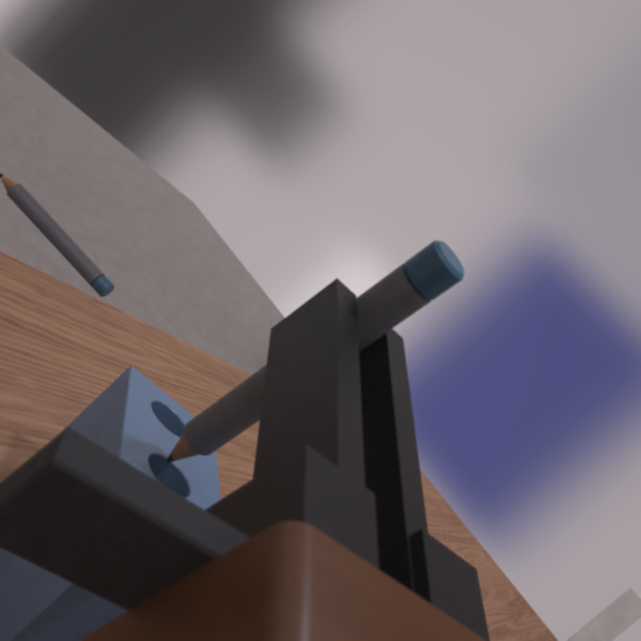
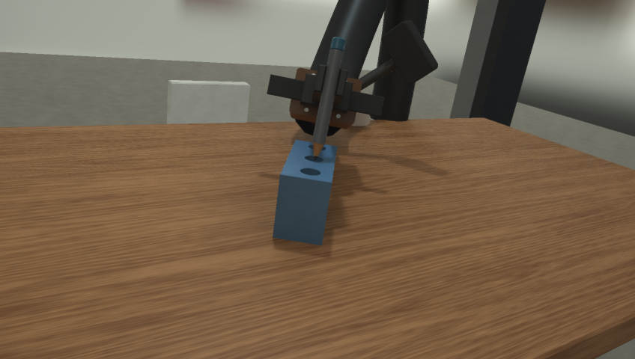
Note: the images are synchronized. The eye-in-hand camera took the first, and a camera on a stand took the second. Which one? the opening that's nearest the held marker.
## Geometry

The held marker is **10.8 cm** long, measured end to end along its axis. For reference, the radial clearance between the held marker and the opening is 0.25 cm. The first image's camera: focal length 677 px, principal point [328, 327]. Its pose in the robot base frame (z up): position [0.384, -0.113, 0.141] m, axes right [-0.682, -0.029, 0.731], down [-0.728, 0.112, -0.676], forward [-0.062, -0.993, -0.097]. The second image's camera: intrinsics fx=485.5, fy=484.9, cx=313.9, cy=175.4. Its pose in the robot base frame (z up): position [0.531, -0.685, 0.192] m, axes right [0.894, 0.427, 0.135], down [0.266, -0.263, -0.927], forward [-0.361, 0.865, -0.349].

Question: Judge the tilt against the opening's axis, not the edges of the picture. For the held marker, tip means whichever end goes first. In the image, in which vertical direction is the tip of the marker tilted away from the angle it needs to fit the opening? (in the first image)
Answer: Up
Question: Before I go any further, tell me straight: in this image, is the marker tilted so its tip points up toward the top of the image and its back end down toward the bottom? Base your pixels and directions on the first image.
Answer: Yes
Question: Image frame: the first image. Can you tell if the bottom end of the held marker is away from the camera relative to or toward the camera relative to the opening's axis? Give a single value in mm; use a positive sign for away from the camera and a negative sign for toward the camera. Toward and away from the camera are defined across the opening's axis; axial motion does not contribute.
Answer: 5
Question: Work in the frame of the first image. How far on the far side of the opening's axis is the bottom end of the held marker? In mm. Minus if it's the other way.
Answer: 5
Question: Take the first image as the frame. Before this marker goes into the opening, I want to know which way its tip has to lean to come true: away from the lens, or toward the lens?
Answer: Toward the lens
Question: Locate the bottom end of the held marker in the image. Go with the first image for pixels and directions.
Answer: [167, 460]
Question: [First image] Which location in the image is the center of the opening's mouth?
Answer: [170, 475]
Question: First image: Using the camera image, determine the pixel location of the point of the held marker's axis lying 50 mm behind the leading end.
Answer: [282, 378]
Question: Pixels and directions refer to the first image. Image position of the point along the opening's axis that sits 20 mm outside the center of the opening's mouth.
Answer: [217, 431]
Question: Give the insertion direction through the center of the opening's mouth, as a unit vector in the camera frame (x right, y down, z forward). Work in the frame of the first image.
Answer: [-0.73, 0.68, 0.10]
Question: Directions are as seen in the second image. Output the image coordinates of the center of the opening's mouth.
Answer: [314, 158]
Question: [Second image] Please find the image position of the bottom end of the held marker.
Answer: [315, 160]
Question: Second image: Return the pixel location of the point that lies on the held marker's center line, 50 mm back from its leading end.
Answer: [326, 104]
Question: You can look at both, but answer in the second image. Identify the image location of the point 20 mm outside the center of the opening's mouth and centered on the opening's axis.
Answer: [317, 136]
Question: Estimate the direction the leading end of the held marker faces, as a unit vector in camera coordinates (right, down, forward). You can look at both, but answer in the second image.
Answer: [-0.19, 0.98, 0.01]
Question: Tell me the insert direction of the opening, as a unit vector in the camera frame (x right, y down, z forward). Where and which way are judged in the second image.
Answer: [-0.13, 0.93, 0.35]
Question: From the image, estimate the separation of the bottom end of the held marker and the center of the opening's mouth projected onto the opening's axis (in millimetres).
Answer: 0 mm
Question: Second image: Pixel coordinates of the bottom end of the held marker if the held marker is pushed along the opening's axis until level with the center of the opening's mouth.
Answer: [315, 160]
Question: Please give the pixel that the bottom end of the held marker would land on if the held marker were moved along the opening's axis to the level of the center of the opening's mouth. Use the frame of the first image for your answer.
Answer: [166, 461]
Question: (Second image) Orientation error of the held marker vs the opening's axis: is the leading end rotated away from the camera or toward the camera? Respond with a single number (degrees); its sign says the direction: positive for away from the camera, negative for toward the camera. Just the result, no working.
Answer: -20
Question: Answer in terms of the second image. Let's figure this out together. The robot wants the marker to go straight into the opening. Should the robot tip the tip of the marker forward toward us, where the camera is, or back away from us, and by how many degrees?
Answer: Back away from us, 20 degrees.
